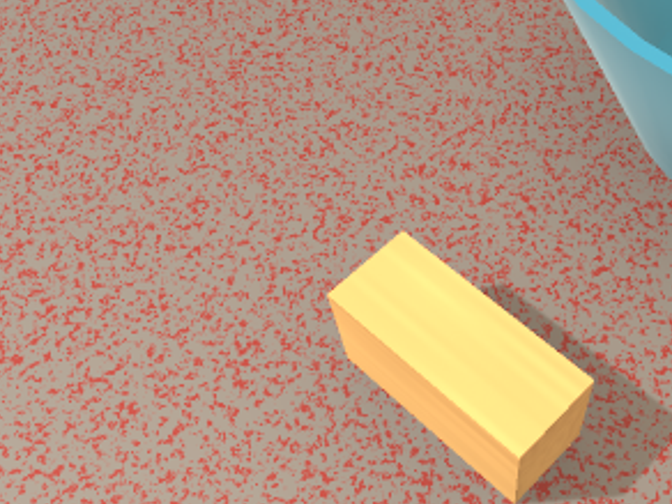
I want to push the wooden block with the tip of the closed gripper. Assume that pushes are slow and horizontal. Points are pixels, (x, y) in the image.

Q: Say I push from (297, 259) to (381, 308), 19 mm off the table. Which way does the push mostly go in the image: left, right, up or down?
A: right

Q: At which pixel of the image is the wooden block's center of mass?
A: (458, 367)

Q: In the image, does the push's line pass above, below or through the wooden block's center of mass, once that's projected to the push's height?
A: Through it

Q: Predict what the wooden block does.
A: It slides along with almost no turn.
